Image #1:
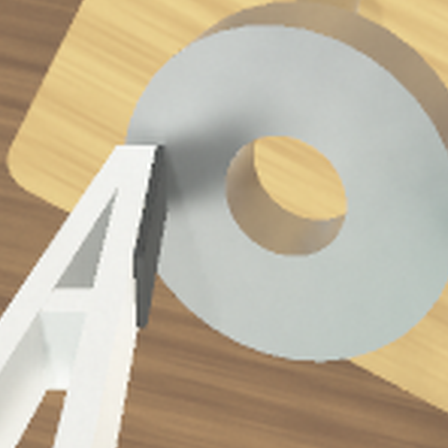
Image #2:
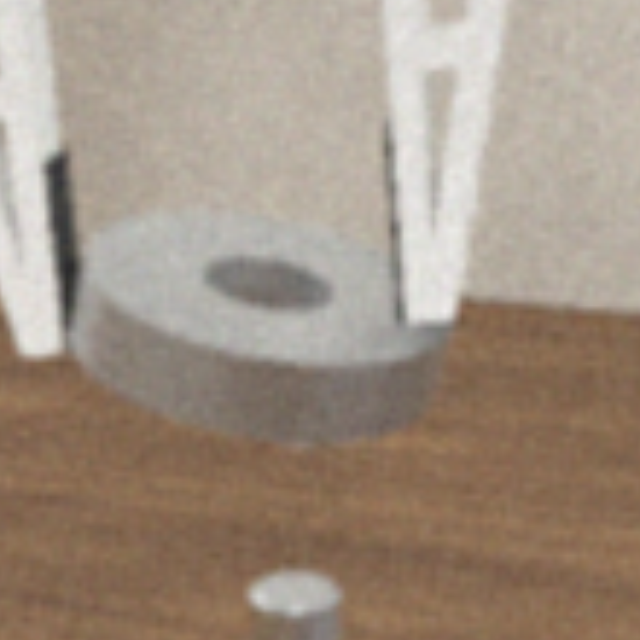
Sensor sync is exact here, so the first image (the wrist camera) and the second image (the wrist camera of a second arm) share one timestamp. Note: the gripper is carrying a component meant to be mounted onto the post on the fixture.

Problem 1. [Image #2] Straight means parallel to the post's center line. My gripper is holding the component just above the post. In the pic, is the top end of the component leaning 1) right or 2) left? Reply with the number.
1
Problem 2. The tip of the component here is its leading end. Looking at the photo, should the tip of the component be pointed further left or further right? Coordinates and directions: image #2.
It should be pointed further right.
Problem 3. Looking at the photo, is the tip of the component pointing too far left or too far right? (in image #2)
It's pointing too far left.
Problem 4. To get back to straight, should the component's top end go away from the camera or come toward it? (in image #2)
Away
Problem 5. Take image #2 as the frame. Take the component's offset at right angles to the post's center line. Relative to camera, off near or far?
Near
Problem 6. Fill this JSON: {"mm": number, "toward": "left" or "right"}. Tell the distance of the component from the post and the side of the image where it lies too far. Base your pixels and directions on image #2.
{"mm": 5, "toward": "left"}
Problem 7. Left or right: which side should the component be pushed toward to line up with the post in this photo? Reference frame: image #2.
right
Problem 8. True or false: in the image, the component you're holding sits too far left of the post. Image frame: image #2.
True
